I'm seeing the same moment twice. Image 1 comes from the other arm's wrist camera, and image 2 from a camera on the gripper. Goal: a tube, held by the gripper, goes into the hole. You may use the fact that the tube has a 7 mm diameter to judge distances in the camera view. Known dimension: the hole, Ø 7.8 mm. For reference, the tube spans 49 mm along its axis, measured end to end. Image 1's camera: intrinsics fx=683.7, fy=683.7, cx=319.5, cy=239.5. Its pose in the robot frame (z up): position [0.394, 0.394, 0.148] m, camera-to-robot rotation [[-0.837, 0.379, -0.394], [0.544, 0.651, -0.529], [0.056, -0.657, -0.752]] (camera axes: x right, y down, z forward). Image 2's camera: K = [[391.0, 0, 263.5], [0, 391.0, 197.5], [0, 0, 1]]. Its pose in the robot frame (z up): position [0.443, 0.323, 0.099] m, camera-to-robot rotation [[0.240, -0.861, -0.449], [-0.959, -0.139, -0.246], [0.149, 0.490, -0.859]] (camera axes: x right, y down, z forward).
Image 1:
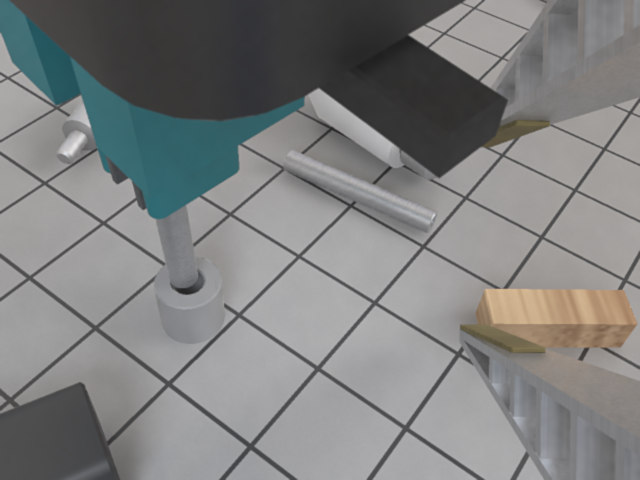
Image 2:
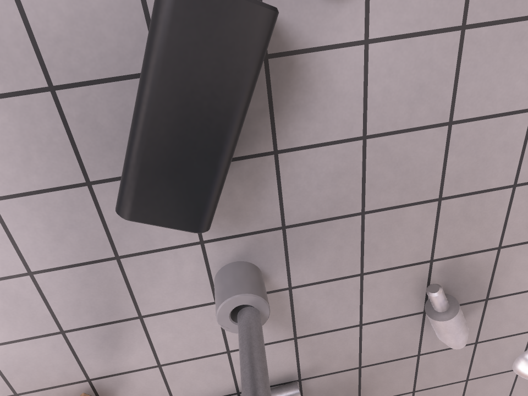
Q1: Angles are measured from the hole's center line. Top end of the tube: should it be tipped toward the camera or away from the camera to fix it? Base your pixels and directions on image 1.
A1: away
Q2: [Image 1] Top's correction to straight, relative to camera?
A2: 4.3° away from the camera.
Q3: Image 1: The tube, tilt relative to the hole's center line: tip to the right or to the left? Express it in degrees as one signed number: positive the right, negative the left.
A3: 1.5
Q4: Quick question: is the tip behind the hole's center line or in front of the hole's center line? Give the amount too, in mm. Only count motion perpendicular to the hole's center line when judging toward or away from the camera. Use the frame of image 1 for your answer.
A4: behind, 1.3 mm
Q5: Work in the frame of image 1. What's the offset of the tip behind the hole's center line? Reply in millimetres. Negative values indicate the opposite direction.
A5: 1.3
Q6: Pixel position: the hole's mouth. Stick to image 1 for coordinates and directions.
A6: [187, 280]
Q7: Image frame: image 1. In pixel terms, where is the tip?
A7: [183, 276]
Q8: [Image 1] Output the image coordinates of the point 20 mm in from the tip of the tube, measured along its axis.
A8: [173, 225]
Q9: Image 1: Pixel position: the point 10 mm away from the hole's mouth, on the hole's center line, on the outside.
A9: [184, 254]
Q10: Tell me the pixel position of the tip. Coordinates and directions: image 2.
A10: [248, 315]
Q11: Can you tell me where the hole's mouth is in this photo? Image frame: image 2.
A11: [243, 315]
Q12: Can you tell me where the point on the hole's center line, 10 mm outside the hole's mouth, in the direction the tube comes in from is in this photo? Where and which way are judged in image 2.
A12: [247, 342]
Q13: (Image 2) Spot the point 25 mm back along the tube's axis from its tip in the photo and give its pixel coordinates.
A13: [255, 389]
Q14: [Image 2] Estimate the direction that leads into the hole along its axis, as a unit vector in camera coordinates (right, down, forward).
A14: [-0.15, -0.49, 0.86]
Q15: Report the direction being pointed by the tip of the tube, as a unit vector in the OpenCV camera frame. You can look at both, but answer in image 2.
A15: [-0.10, -0.44, 0.89]
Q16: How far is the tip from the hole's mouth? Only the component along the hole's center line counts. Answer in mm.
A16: 0.4 mm
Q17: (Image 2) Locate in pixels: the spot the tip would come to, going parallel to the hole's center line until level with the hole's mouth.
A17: [248, 314]
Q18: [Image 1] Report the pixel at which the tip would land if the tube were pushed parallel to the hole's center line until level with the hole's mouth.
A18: [183, 277]
